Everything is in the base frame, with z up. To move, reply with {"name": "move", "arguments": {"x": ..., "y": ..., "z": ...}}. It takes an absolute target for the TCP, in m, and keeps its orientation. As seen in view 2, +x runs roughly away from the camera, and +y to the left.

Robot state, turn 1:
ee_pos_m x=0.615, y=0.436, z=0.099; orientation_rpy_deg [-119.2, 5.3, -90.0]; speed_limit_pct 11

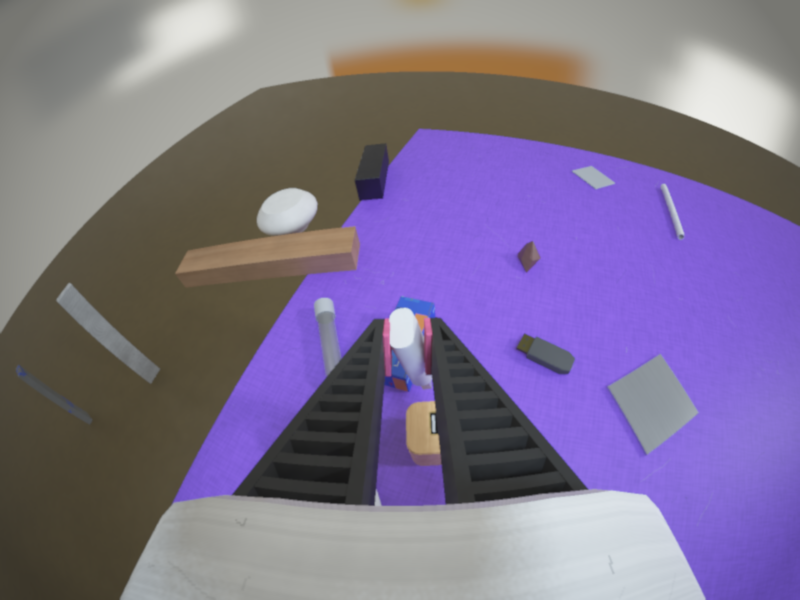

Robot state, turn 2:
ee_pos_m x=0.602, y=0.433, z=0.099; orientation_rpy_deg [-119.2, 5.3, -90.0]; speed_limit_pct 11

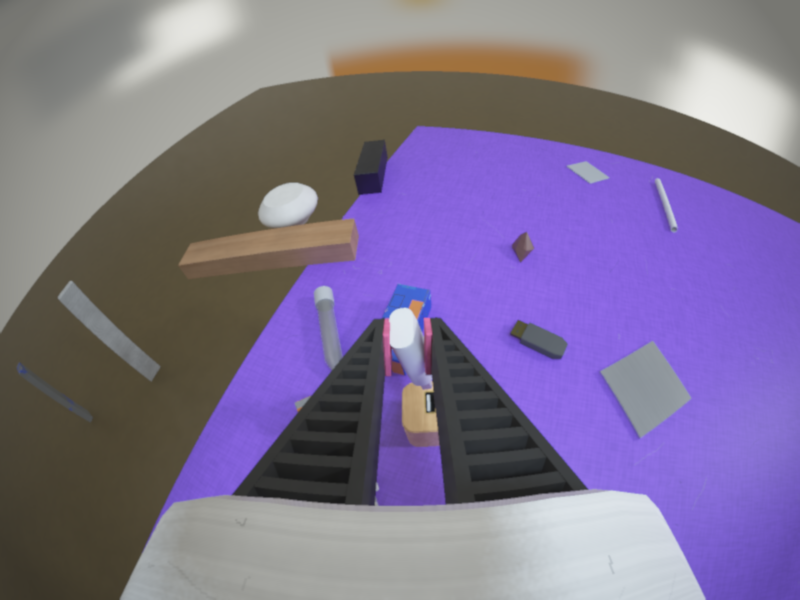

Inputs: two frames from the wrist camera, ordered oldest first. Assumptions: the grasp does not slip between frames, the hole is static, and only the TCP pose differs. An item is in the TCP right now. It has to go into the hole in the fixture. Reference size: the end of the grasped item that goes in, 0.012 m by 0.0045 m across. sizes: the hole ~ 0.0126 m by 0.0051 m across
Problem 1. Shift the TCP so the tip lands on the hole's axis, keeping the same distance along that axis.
{"name": "move", "arguments": {"x": 0.602, "y": 0.433, "z": 0.099}}
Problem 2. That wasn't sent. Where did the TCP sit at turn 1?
x=0.615, y=0.436, z=0.099
